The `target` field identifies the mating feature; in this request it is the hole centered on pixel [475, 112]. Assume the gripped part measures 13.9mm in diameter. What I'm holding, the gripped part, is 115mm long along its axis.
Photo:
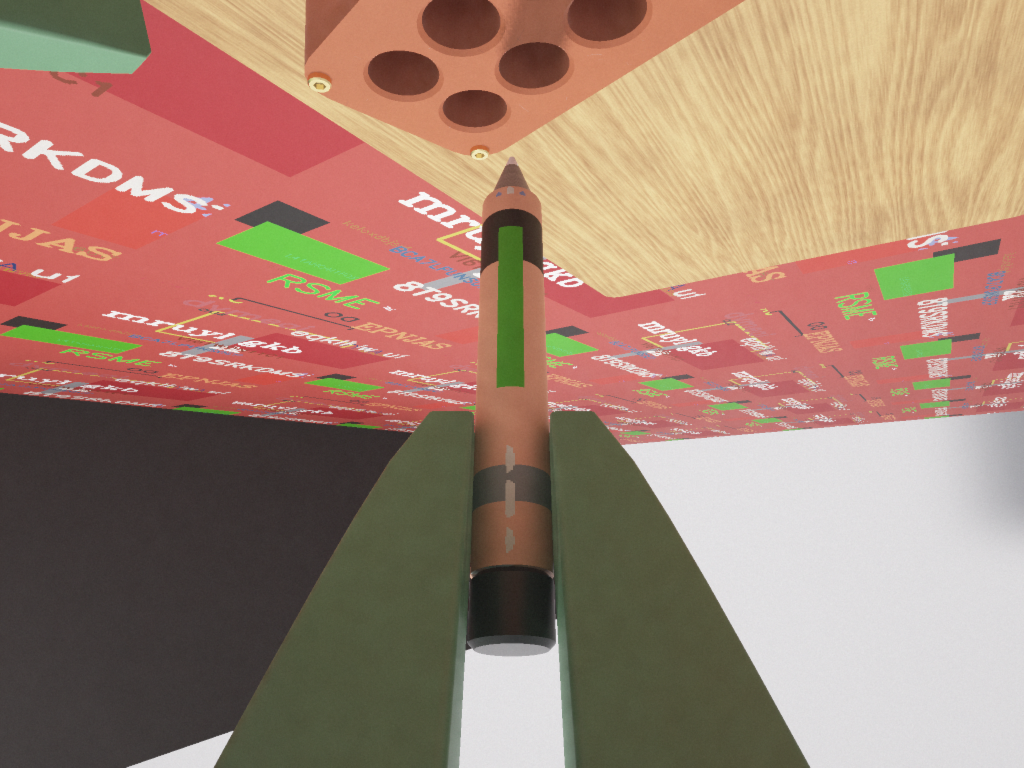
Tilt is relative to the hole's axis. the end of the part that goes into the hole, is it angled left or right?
right
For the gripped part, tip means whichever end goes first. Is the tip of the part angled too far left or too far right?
Too far right
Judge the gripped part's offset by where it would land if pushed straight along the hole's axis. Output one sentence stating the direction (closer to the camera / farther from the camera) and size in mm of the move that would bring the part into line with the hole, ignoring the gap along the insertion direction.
Move it 9.3 mm farther from the camera.
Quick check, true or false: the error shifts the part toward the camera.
True
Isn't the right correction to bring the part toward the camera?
No
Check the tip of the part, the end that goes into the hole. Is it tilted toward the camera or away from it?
Away from it
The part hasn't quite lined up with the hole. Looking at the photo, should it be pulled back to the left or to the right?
It should be pulled back to the left.
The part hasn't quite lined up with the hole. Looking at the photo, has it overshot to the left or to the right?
It has overshot to the right.
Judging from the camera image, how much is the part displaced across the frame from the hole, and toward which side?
9.1 mm toward the right
